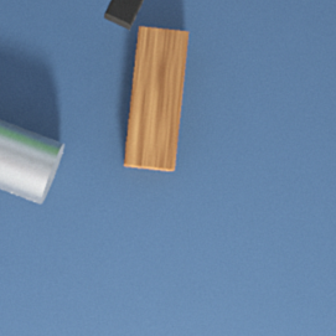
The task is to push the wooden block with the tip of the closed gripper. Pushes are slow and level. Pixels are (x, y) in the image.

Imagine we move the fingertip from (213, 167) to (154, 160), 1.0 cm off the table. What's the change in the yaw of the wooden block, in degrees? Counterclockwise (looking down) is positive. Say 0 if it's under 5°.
-18
